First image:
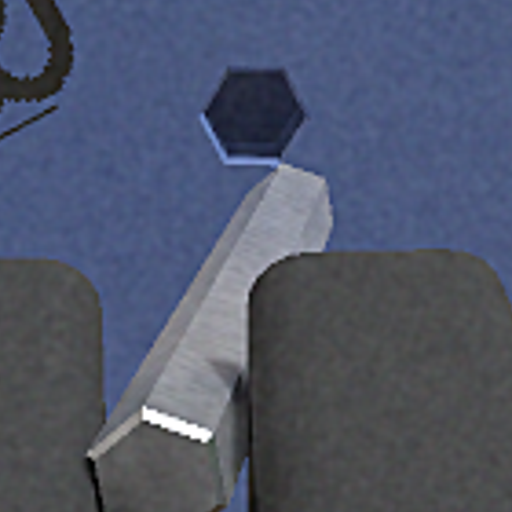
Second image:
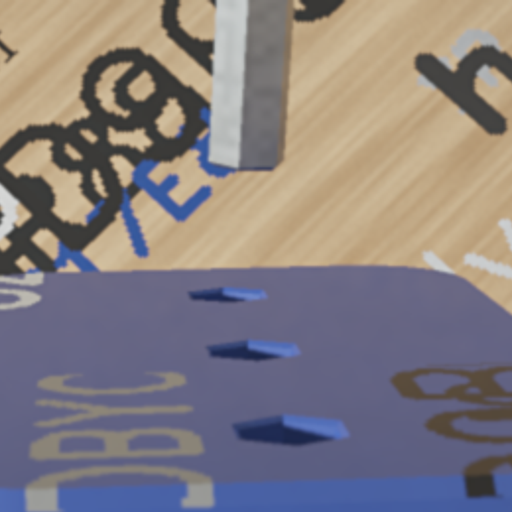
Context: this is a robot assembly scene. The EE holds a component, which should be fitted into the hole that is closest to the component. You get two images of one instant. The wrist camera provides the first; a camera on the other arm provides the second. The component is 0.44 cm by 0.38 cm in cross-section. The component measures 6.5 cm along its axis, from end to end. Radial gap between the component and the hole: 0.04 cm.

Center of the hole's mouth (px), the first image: (254, 116)
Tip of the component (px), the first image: (290, 207)
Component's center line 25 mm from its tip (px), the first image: (254, 281)
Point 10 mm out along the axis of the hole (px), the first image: (260, 150)
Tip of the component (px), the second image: (246, 165)
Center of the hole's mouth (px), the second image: (252, 350)
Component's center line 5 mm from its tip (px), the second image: (251, 73)
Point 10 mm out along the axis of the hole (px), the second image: (251, 168)
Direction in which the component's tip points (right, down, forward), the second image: [-0.05, 0.91, 0.40]
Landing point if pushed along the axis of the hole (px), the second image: (247, 339)
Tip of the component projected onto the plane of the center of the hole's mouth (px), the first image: (283, 170)
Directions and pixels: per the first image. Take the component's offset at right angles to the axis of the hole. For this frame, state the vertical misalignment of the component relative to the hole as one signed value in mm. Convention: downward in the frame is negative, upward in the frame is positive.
-2.8 mm
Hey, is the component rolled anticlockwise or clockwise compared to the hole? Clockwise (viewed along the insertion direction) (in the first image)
Clockwise
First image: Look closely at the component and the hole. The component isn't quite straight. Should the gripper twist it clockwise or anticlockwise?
anticlockwise
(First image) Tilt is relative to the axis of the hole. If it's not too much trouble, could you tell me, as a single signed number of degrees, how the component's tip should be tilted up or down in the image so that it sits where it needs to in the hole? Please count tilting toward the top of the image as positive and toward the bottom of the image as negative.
+4°
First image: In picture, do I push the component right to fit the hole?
No
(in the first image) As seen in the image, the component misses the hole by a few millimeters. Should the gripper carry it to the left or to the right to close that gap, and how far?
To the left, 1.5 mm
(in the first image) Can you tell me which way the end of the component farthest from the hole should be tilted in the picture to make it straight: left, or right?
Right
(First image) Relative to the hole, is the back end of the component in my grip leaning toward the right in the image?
No
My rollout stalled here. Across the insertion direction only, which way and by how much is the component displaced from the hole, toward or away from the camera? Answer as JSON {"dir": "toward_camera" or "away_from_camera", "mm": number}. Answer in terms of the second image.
{"dir": "away_from_camera", "mm": 3.2}
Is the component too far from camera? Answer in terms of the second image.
Yes
